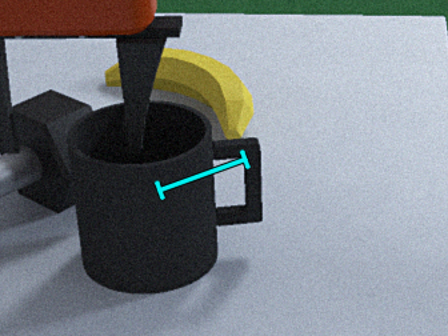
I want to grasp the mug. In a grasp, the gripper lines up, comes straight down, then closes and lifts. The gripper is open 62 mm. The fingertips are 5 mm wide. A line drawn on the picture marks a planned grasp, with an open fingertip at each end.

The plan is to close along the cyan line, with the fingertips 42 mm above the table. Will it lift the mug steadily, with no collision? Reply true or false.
true
